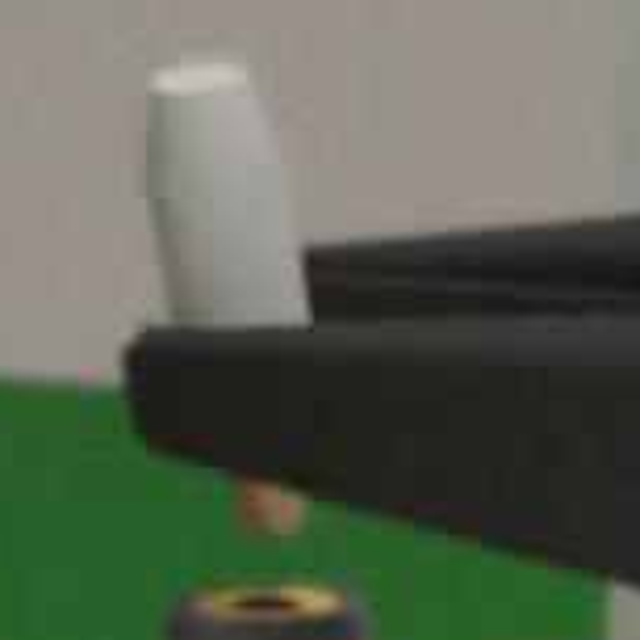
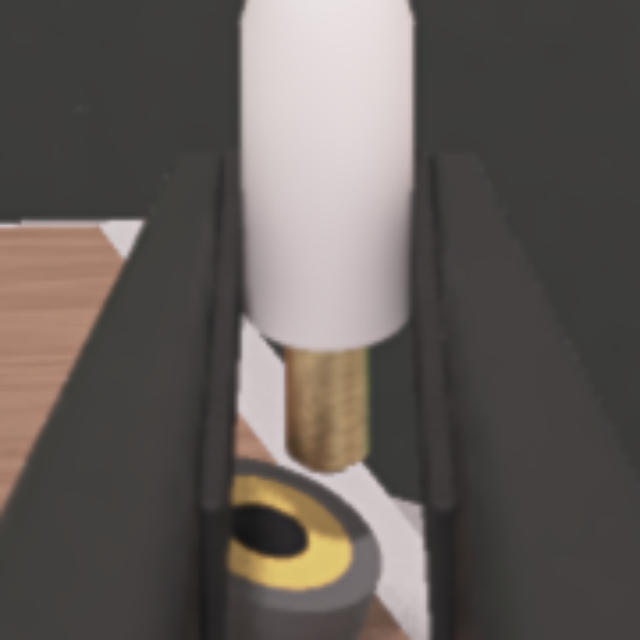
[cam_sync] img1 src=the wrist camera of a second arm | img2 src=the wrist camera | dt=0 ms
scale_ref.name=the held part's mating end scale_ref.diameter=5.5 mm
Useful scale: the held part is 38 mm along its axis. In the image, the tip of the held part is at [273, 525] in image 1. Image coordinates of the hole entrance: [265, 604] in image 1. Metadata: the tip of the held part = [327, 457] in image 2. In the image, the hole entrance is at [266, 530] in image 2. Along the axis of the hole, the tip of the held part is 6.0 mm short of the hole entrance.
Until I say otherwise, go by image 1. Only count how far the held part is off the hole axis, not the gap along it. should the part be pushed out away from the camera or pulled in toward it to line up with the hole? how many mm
pulled in toward the camera, 2 mm
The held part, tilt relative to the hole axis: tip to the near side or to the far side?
Far side
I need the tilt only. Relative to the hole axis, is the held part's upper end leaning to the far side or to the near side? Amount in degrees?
Near side, 15°
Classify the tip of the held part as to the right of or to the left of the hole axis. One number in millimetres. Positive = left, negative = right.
-1
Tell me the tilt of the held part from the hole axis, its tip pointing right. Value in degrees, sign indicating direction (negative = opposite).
8
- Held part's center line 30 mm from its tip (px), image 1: [214, 172]
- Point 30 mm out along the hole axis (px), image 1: [260, 228]
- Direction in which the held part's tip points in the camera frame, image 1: [0.08, 0.92, 0.39]
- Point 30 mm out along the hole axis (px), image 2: [400, 125]
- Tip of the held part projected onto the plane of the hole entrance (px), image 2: [301, 534]
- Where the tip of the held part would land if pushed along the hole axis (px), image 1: [274, 598]
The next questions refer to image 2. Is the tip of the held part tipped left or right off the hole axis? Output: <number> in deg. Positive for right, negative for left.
16
